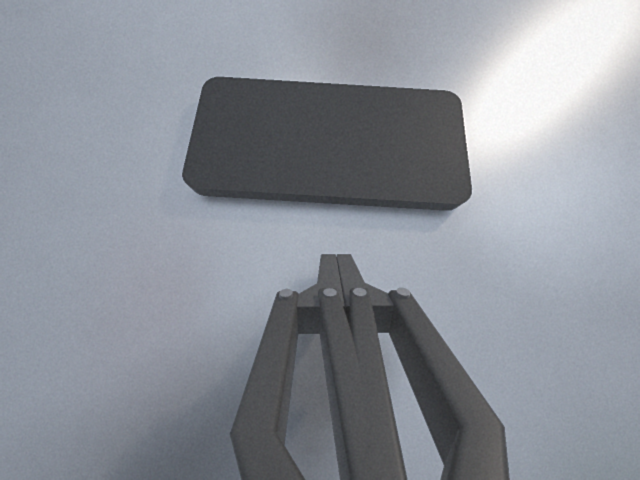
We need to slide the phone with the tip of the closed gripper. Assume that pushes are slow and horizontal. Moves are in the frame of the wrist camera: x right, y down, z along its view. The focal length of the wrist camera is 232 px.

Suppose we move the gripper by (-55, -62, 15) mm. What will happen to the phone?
It slides, and turns clockwise by about 20° (seen from above).
